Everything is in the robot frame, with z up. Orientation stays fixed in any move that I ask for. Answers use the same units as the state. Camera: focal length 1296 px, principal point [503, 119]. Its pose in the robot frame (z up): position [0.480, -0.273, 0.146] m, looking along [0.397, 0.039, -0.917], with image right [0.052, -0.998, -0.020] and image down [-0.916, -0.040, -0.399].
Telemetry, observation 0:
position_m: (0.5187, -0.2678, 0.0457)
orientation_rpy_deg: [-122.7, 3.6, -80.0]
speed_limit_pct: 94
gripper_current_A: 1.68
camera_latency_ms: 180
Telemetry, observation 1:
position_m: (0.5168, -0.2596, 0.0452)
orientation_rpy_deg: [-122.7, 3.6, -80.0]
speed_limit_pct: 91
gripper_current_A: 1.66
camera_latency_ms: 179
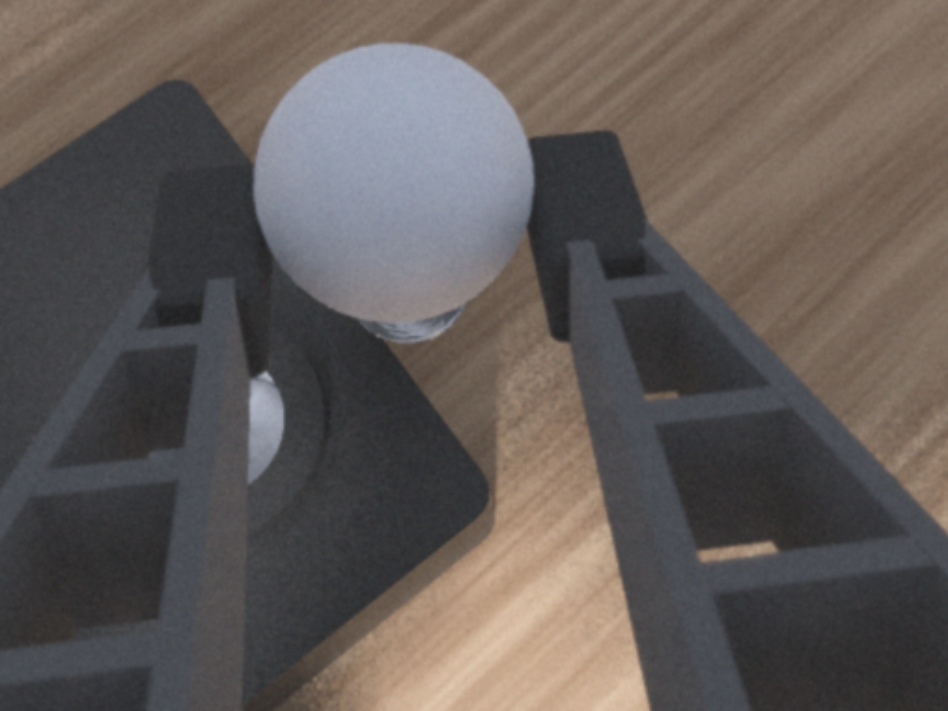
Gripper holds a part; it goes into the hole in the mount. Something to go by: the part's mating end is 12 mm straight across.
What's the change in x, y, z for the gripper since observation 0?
(-0.0019, 0.0082, -0.0005)
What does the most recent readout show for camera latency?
179 ms
